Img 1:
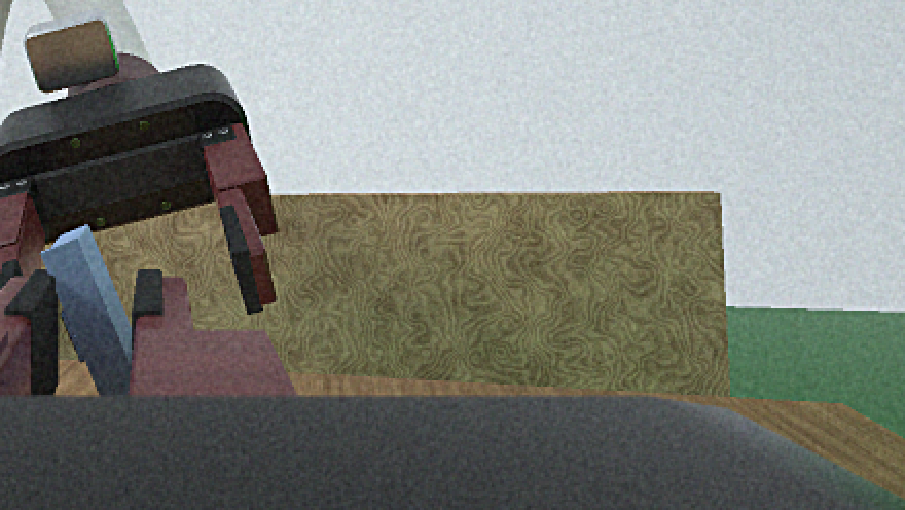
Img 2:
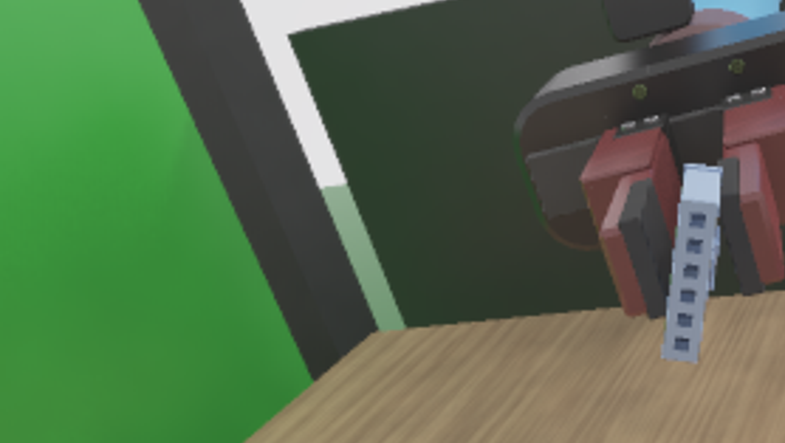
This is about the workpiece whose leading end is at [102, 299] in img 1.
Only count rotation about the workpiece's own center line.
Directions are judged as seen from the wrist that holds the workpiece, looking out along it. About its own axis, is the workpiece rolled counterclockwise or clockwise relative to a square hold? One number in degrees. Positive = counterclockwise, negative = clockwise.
+23
